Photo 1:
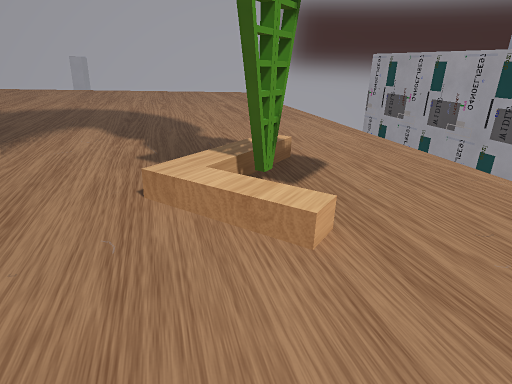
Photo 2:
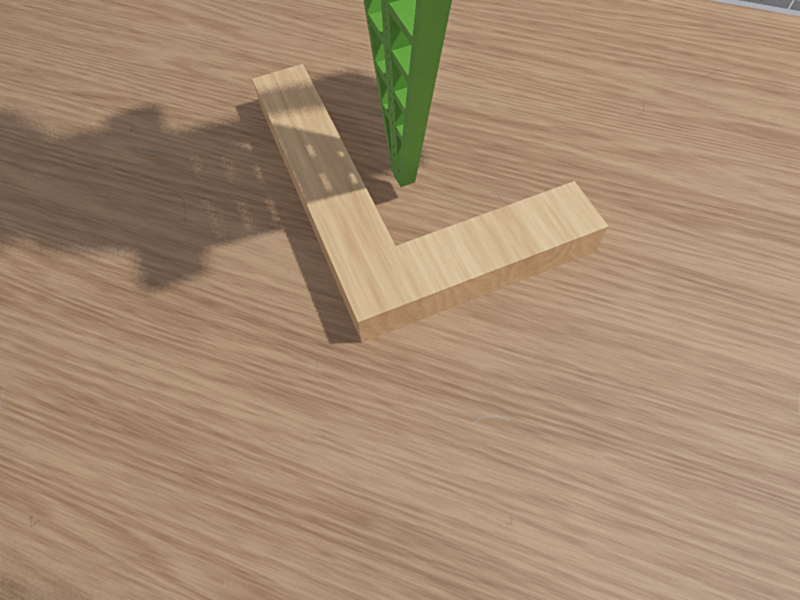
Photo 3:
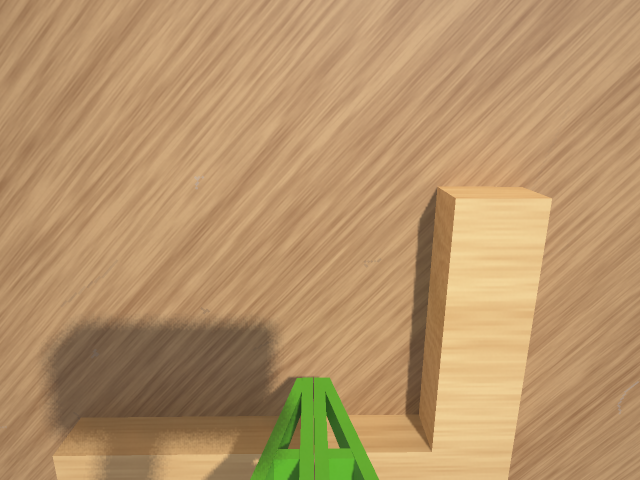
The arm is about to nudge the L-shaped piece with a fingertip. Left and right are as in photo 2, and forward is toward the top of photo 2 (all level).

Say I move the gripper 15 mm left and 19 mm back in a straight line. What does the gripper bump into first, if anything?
The L-shaped piece
